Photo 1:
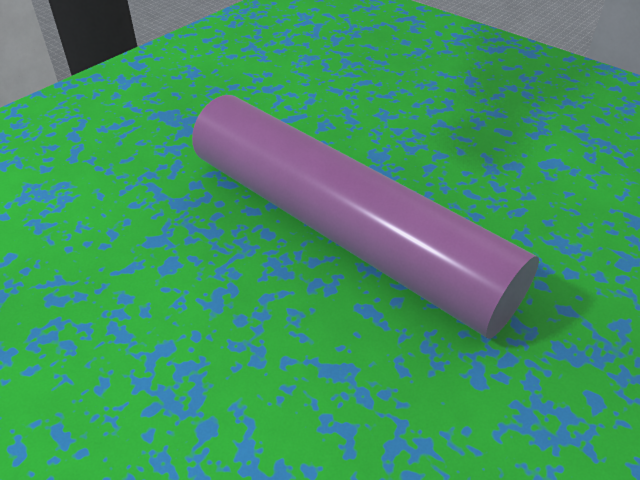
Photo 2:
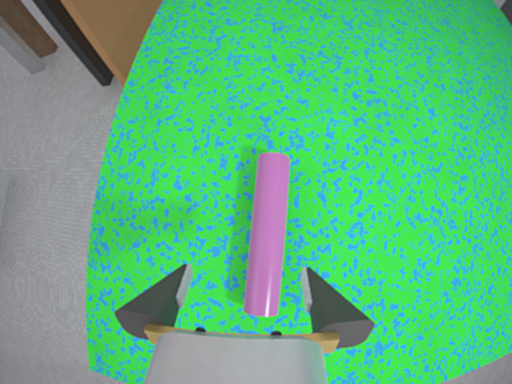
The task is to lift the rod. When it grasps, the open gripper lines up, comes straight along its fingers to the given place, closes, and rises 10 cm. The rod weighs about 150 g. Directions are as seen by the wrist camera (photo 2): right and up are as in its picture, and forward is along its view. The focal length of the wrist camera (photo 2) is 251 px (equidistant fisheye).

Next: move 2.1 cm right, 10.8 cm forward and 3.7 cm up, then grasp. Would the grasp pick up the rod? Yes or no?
Yes
